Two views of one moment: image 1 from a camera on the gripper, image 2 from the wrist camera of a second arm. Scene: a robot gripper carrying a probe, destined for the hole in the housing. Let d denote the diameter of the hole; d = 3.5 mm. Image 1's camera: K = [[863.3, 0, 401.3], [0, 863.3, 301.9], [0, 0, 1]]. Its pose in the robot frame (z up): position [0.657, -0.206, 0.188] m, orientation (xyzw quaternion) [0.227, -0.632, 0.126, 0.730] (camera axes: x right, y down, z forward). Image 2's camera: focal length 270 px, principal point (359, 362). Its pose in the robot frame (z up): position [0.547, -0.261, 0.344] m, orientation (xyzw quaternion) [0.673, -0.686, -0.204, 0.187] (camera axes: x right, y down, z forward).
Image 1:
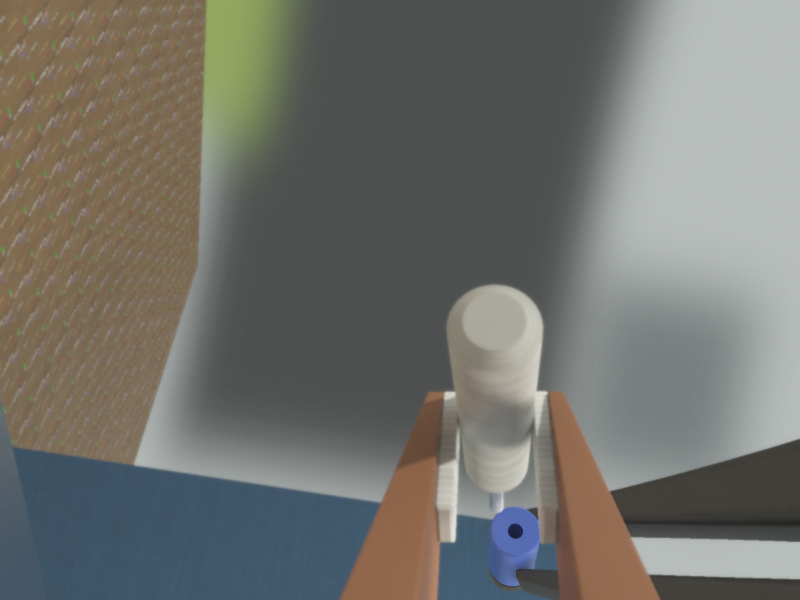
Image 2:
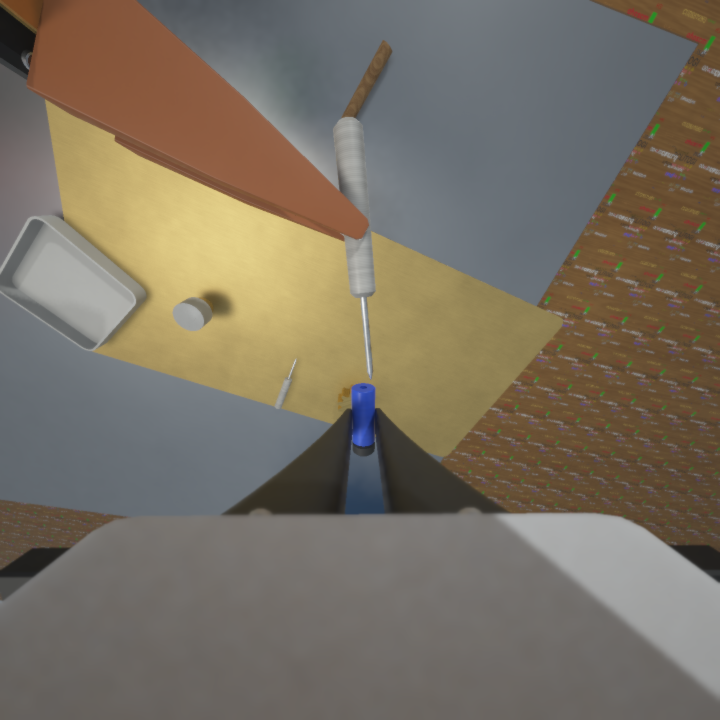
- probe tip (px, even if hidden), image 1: (496, 510)
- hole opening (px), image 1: (515, 531)
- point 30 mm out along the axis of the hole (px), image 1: (520, 488)
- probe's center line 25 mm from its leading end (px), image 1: (496, 483)
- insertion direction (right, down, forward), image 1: [0.08, 0.51, 0.86]
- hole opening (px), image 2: (363, 387)
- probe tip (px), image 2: (371, 379)
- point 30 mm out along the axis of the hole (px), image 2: (363, 324)
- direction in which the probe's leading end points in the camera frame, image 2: [0.10, 0.95, 0.29]
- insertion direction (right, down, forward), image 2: [0.01, 0.95, 0.31]
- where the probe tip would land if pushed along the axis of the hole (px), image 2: (371, 383)
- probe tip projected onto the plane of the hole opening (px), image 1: (496, 513)
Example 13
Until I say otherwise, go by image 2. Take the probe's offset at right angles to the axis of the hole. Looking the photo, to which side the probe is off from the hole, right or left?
Right
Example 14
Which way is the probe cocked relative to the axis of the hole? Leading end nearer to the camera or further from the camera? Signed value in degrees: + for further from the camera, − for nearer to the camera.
-0.9
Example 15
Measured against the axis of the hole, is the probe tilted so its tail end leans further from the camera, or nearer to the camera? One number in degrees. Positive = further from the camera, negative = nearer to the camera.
0.9
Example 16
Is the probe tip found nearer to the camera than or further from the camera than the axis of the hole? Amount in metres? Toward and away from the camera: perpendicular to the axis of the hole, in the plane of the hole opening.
0.0044 m further
